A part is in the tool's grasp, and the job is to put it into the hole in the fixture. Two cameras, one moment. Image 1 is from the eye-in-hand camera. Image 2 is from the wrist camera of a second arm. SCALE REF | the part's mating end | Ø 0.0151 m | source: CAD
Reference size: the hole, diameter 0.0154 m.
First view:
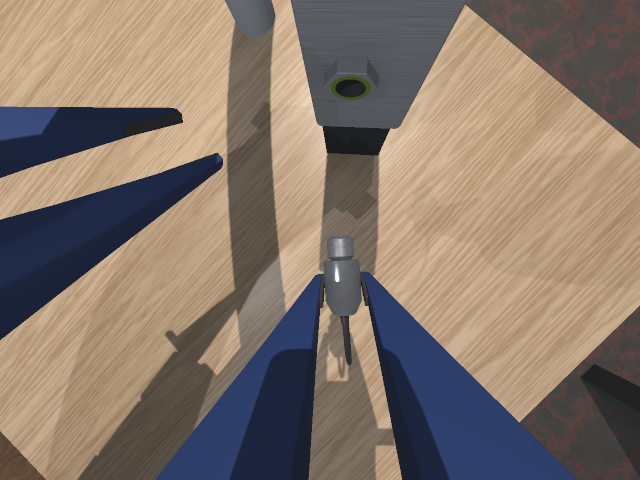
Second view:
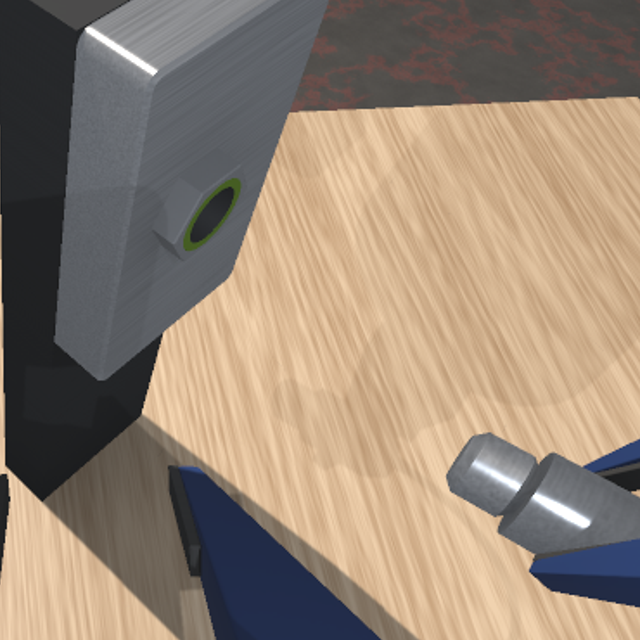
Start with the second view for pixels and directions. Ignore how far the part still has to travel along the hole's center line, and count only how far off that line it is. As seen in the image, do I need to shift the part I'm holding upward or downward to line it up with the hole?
upward

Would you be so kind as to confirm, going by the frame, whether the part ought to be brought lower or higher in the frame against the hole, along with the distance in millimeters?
Higher, 11 mm

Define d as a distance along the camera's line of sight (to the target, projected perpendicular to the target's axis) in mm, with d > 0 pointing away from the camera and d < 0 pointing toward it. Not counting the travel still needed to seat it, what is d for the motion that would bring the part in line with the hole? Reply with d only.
-13

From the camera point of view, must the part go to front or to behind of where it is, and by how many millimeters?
To front, 13 mm

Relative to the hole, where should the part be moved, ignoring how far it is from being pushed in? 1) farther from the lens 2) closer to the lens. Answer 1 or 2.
2

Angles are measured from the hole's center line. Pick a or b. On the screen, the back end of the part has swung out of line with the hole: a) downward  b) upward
b

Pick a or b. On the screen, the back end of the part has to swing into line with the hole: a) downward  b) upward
a
